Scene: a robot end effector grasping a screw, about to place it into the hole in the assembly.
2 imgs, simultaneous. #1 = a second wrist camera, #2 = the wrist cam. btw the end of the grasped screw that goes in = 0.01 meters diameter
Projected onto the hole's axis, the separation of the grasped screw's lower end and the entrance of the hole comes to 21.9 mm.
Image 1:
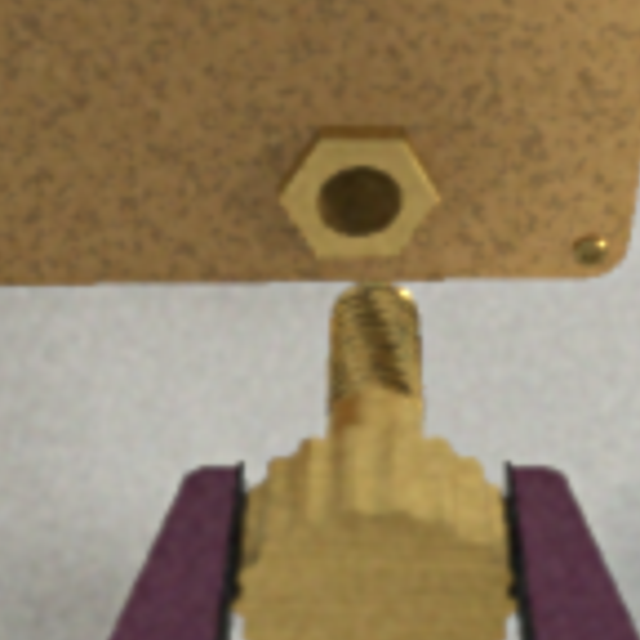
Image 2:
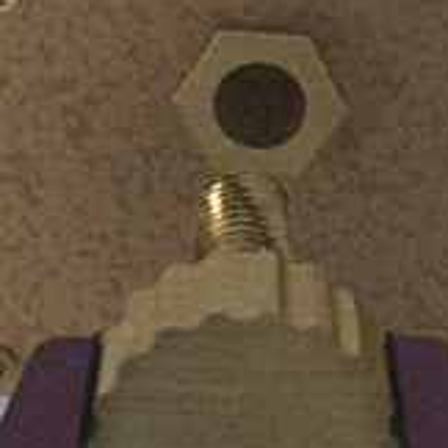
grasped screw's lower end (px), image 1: (374, 313)
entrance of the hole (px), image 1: (359, 202)
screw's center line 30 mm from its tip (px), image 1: (374, 541)
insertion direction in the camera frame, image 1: [-0.07, -0.47, 0.88]
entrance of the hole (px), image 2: (259, 106)
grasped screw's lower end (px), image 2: (243, 211)
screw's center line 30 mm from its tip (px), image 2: (243, 394)
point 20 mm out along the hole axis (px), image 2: (247, 189)
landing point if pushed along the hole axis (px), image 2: (257, 118)
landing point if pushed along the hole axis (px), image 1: (361, 192)
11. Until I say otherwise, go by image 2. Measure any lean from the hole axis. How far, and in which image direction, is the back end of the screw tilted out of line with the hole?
4° to the right
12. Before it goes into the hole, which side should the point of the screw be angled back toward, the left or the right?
It should be angled back toward the right.
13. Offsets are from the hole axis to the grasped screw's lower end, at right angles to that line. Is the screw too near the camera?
No
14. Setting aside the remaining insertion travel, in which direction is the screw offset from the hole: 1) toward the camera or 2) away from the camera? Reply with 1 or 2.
2
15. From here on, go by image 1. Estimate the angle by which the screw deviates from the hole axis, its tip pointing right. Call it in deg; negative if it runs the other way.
4
